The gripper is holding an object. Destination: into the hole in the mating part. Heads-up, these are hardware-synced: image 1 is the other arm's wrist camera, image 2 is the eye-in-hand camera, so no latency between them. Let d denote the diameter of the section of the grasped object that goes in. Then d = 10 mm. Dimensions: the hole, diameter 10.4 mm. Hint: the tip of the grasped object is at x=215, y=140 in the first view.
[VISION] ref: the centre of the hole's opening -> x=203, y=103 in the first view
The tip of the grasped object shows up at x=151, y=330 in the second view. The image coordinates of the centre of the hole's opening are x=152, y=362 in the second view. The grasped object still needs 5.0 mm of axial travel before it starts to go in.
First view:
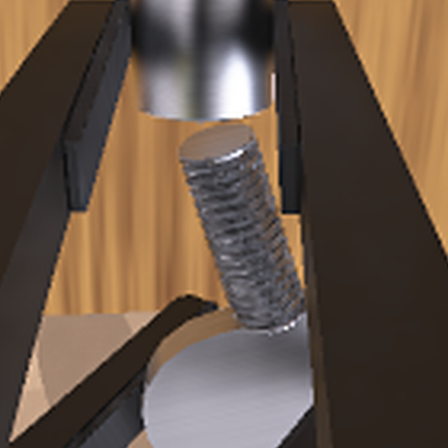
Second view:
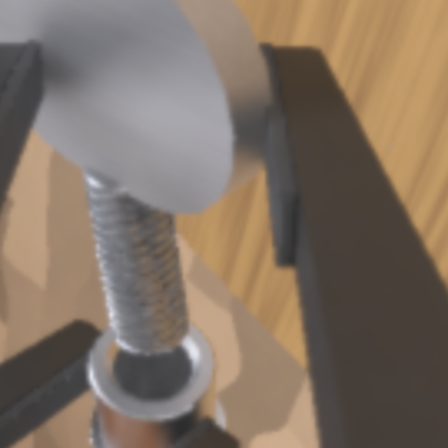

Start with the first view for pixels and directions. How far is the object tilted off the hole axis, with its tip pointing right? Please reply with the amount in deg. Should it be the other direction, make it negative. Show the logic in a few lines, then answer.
Tip at x=215, y=140
30 mm back along its center line: x=278, y=337
If it were straight, that would be at x=222, y=360
The difference has a component of 57.8 px right
At about 7.72 px/mm, that's 57.8 / 7.72 = 7.5 mm
Its tail end leans asin(7.5 / 30) = 14° that way, so its tip points left
=> -14
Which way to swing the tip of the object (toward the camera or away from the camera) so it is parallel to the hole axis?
Away
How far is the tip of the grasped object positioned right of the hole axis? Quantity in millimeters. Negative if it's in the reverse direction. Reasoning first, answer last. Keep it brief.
Tip at x=215, y=140, hole at x=203, y=103
Gap along the axis ≈ 5.0 mm
Pushed straight in, it lands at x=214, y=100
Its miss has a component of 11.2 px right
Scale that way ≈ 8.51 px/mm
Offset = 11.2 / 8.51 = 1.3 mm
=> 1.3
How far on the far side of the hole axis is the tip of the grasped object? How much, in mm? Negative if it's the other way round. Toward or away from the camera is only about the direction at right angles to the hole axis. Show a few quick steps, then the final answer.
The first view: tip at x=215, y=140, hole at x=203, y=103
The second view: tip at x=151, y=330, hole at x=152, y=362
Let g be the gap along the axis, d the offset away from the first view's camera, and s the offset to the right in the first view
s ≈ 1.3 mm
In the first view it looks 4.5 mm out along the axis: 0.96 g - 0.26 d = 4.5
In the second view it looks 0.3 mm across the axis (right is positive): 0.77 d - 0.64 s = 0.3
Solving: g = 5.1 mm, d = 1.5 mm
=> 1.5
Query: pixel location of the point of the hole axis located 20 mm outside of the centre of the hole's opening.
x=208, y=260
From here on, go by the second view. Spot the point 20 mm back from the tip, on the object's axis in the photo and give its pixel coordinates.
x=131, y=205
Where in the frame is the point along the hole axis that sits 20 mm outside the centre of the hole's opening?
x=145, y=277
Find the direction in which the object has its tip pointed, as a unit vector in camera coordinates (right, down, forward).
[0.04, 0.91, 0.41]
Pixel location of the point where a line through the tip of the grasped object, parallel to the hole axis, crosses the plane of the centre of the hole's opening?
x=153, y=350
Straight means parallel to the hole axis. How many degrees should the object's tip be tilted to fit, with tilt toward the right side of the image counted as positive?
-3°
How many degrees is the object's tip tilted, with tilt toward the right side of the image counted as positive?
3°
